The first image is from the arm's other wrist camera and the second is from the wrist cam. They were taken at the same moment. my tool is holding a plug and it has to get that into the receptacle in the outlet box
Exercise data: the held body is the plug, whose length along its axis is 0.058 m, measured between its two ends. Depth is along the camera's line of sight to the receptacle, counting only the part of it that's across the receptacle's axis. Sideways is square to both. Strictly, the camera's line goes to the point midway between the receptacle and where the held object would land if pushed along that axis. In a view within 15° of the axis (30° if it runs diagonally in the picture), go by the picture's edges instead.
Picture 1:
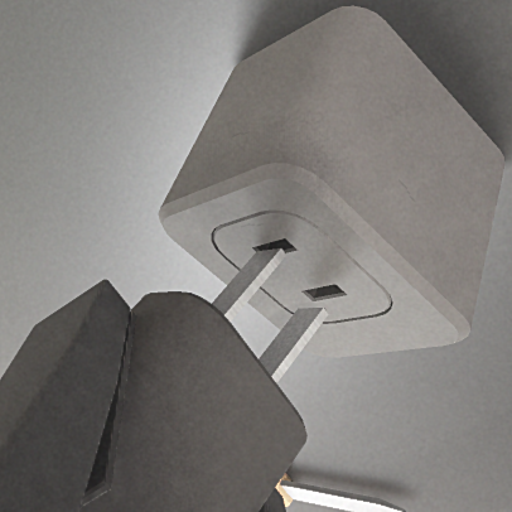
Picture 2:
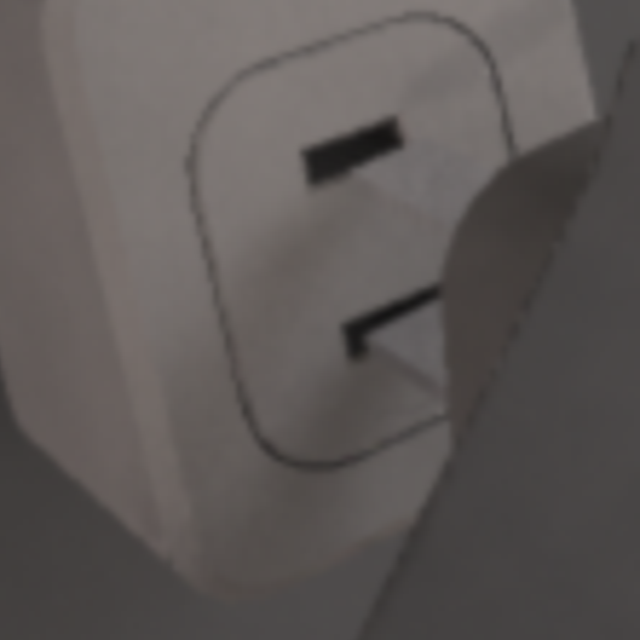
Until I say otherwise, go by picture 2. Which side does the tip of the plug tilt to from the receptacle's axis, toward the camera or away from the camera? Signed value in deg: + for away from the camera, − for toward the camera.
-15
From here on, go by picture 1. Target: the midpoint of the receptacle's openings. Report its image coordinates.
[299, 271]
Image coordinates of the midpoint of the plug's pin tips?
[293, 281]
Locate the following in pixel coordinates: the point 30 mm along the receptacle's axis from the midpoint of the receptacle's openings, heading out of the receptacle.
[237, 438]
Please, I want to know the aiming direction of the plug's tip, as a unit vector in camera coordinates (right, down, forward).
[0.61, -0.60, 0.52]
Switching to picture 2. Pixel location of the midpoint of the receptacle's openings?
[377, 238]
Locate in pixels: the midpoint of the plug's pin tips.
[395, 243]
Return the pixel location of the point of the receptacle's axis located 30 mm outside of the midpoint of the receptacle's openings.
[600, 331]
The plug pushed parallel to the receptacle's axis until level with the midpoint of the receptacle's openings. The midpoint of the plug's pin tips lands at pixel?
[382, 238]
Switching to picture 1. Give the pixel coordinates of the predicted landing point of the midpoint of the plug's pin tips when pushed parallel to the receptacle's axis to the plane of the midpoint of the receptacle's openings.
[297, 271]
